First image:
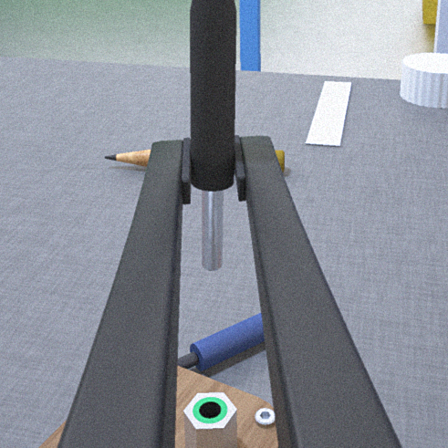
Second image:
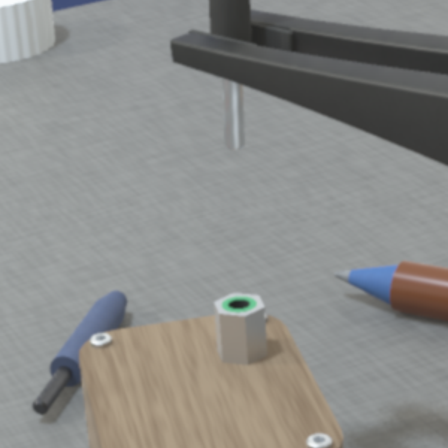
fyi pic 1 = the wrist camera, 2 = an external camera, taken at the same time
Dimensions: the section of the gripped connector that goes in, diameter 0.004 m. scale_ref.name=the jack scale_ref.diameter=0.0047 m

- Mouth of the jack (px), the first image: (210, 410)
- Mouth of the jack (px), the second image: (239, 304)
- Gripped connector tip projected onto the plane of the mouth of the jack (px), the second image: (244, 302)
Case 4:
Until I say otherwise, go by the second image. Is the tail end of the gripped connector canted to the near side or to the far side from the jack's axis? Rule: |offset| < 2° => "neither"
neither
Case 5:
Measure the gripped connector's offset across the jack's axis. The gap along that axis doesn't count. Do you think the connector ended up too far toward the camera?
No
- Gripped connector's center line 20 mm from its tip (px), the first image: (212, 171)
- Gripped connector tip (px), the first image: (212, 266)
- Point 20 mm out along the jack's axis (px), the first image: (207, 330)
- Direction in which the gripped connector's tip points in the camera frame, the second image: [0.09, 0.90, 0.43]
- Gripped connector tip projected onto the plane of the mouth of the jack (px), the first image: (216, 410)
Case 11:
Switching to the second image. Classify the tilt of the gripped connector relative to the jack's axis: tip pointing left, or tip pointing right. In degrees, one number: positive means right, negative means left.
-1.4
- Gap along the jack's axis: 35 mm
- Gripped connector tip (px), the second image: (234, 147)
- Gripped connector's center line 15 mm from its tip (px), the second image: (232, 75)
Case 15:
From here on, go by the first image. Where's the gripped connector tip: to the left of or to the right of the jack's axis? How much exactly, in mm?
Right, 1 mm
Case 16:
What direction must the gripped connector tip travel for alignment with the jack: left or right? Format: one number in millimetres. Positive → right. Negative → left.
-1
